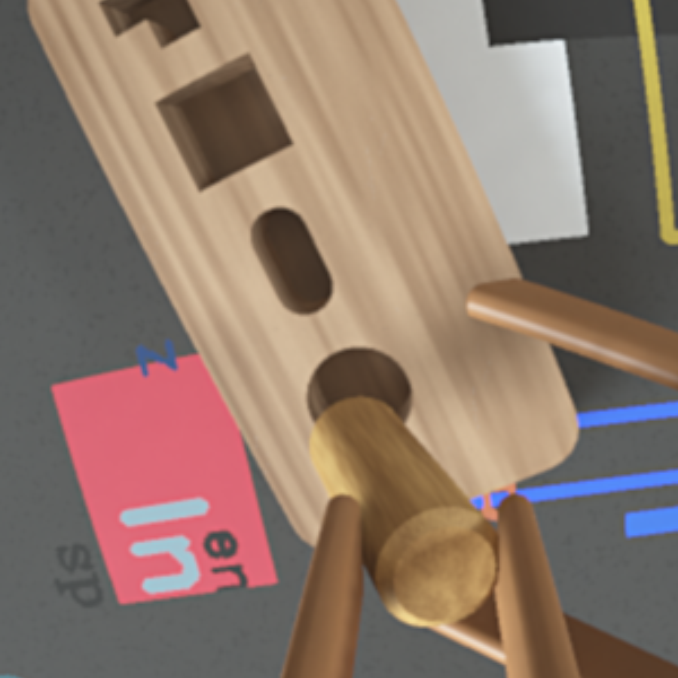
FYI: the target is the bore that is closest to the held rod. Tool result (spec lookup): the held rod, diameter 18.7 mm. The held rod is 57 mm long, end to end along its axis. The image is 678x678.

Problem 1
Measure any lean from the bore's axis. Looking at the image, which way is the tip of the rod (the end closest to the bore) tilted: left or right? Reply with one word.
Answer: left

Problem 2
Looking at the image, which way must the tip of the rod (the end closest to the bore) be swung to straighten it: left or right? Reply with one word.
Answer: right

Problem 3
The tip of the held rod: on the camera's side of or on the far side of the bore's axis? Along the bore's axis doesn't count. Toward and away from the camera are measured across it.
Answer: far side

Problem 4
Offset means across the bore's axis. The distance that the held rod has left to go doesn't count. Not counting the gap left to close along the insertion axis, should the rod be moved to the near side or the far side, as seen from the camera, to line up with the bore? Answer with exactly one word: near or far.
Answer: near

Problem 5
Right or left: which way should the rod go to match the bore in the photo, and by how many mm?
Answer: Left, 1 mm

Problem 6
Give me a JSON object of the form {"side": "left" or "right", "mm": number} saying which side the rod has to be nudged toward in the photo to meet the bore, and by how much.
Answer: {"side": "left", "mm": 1}

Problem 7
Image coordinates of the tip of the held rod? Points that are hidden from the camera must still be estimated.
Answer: (354, 439)

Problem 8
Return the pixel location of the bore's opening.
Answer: (359, 398)

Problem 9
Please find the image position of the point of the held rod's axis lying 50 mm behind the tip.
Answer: (431, 554)

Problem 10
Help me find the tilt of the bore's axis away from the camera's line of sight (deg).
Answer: 17 degrees

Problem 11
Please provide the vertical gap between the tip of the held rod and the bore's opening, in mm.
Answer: 15 mm

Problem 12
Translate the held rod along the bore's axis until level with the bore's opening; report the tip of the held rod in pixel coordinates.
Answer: (360, 417)

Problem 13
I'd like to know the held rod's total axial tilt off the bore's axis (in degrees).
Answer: 17 degrees
